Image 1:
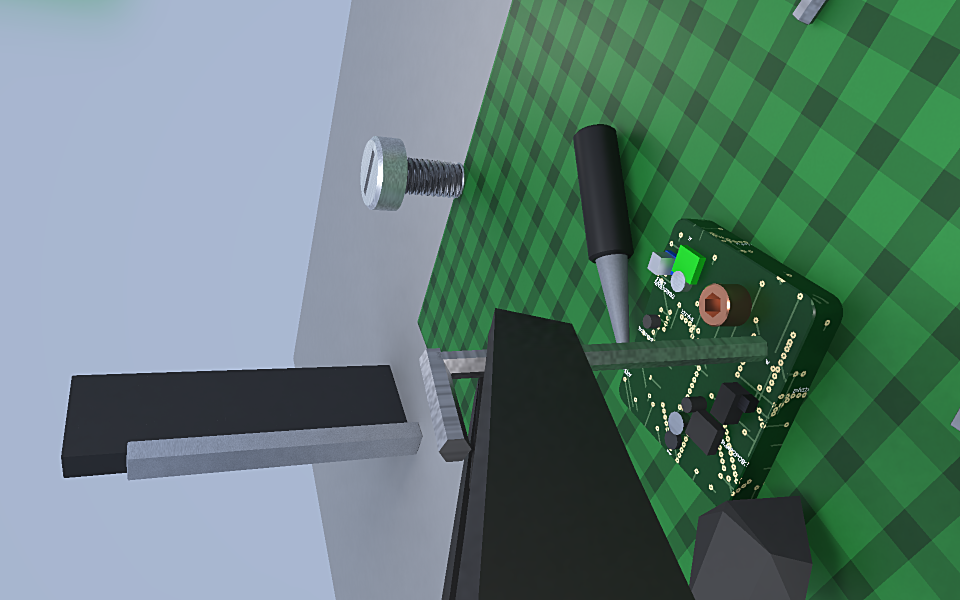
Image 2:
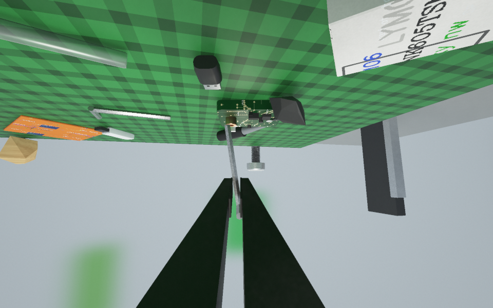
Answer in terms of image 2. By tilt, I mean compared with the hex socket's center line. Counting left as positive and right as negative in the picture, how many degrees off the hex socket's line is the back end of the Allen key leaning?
-9°
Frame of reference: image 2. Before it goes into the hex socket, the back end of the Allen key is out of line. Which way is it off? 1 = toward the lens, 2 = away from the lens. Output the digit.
2
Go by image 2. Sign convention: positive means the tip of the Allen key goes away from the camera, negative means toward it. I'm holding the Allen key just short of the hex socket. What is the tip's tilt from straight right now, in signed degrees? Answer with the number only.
-10
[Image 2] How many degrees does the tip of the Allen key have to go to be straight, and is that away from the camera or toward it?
10°, away from the camera
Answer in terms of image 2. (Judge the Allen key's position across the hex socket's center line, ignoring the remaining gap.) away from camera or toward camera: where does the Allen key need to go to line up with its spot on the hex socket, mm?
away from camera, 25 mm
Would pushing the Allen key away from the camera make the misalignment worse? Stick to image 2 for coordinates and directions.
No
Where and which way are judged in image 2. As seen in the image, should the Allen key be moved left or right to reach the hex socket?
Right
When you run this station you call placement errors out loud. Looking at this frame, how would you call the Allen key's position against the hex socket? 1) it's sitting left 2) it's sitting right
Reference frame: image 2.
1
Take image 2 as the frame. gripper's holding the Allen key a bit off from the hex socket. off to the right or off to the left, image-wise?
to the left
